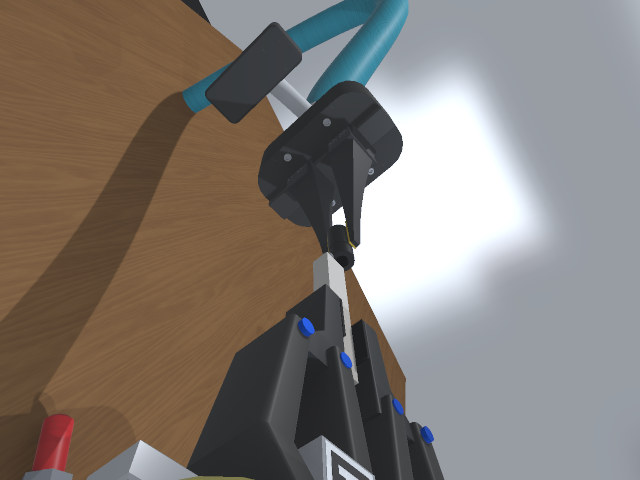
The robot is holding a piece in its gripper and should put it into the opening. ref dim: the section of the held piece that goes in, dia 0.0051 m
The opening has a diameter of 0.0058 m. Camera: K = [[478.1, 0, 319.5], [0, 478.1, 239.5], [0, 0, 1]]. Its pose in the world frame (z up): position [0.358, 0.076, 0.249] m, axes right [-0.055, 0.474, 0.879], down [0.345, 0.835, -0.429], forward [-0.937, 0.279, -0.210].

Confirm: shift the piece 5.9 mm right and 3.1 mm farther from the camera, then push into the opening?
Yes. It's already straight, so go ahead.
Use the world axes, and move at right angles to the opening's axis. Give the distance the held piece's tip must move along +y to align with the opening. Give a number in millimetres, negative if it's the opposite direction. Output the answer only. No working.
5.0
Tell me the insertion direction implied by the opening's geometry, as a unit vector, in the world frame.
[-0.99, -0.17, -0.01]
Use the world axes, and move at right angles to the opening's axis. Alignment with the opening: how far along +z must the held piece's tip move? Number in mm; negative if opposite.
4.3
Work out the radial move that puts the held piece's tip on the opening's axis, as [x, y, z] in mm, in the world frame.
[-0.9, 5.0, 4.3]
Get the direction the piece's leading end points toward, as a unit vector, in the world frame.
[-0.99, -0.17, 0.00]
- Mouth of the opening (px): [342, 261]
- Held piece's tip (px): [327, 257]
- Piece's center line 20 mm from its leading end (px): [329, 284]
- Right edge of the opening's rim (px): [349, 260]
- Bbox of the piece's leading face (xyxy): [321, 252, 333, 262]
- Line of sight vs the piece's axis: 31°
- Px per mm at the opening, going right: 2.4
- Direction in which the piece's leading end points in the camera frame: [-0.03, -0.48, 0.88]
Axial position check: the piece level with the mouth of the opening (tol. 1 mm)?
Yes
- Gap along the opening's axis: 0.2 mm
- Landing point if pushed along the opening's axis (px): [327, 256]
